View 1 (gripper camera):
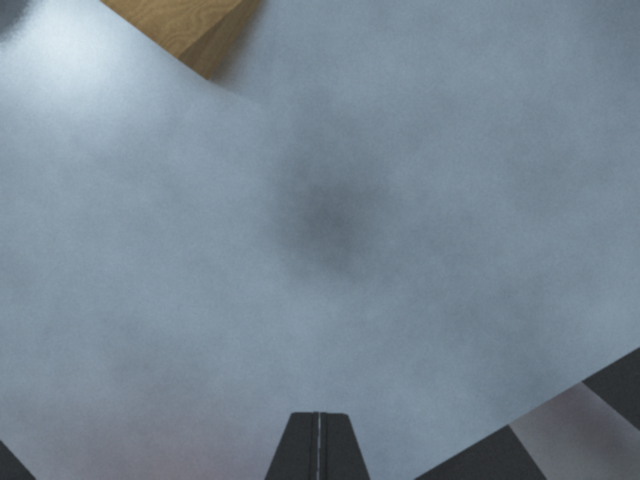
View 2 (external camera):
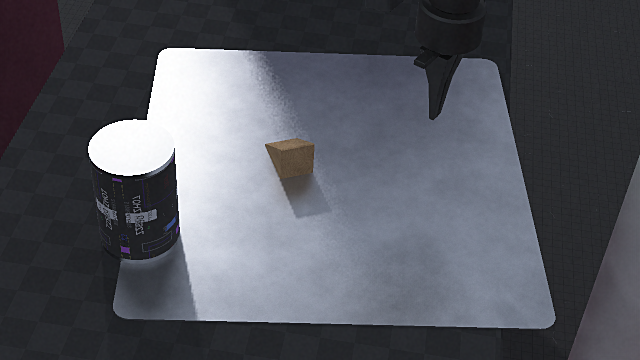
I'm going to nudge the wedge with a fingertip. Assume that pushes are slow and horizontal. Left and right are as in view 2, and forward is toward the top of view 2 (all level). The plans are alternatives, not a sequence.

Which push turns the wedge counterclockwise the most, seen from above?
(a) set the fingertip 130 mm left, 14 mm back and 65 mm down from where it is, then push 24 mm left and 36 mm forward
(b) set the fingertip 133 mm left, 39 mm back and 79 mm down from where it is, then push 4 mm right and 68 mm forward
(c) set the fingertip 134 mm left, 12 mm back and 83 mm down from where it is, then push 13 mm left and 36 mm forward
(b)
